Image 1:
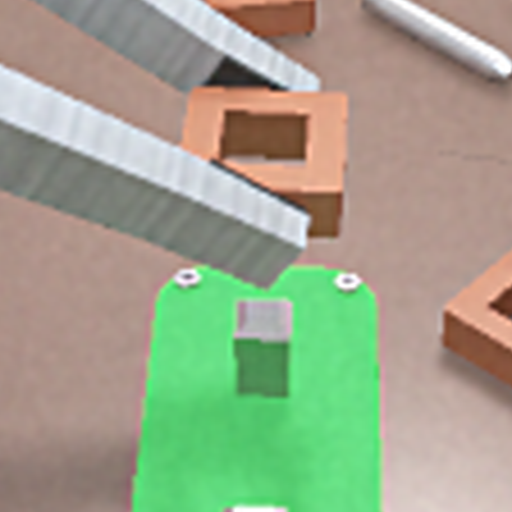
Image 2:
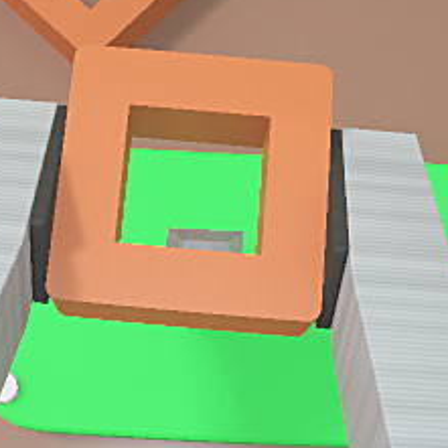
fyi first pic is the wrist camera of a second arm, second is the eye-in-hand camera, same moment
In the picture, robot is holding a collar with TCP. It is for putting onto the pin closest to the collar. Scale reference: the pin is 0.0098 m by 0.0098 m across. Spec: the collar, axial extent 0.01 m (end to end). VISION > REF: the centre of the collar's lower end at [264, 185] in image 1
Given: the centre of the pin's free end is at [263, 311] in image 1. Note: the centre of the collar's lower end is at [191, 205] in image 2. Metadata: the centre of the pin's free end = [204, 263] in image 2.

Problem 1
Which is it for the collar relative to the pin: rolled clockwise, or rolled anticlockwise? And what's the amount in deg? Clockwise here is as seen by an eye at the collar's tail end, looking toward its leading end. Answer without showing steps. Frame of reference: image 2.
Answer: 2.1° clockwise
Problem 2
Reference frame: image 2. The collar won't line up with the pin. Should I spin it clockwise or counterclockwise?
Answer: Spin it 2.1° counterclockwise.
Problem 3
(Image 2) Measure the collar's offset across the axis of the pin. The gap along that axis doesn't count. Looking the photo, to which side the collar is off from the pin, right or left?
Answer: Left
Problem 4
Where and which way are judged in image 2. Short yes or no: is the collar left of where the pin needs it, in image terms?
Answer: Yes
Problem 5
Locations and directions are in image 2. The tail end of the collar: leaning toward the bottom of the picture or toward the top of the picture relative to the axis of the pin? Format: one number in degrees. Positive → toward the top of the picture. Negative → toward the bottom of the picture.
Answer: 0.0
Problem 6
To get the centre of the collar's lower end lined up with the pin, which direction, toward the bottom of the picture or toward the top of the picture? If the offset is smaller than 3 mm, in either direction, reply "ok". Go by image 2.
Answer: ok
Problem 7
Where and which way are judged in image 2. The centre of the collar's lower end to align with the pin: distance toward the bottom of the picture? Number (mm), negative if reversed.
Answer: 0
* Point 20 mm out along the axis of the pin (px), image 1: [263, 222]
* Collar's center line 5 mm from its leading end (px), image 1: [264, 160]
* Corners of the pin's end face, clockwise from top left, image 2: [182, 239], [228, 242], [226, 286], [179, 284]
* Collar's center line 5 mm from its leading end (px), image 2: [193, 191]
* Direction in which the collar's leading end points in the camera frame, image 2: [0.02, 0.32, 0.95]
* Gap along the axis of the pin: 26 mm
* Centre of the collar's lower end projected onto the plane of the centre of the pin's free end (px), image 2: [186, 261]
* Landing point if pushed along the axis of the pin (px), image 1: [264, 302]
